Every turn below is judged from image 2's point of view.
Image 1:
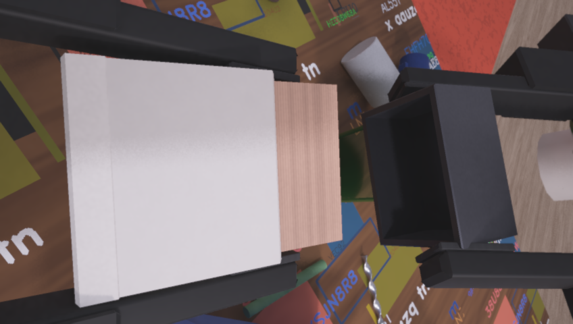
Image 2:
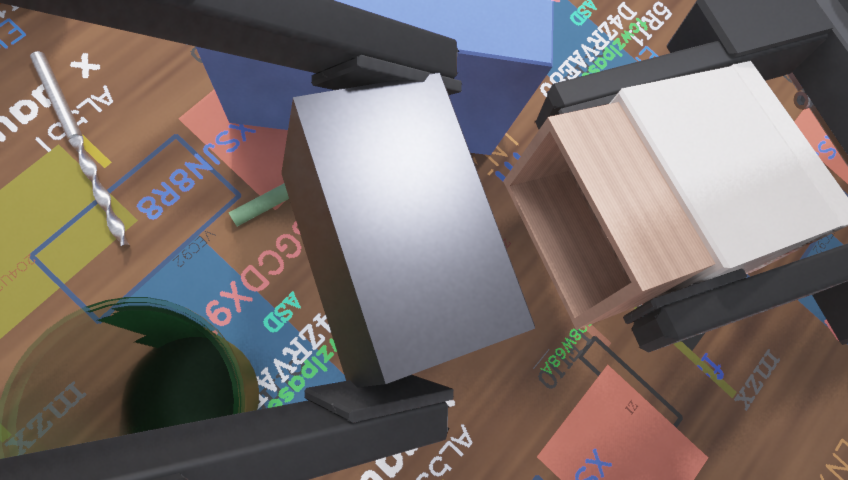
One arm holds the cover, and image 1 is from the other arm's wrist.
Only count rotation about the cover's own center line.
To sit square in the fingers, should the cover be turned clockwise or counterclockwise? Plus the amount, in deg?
17° clockwise

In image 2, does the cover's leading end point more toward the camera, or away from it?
Away

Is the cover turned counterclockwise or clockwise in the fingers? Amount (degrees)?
17° counterclockwise
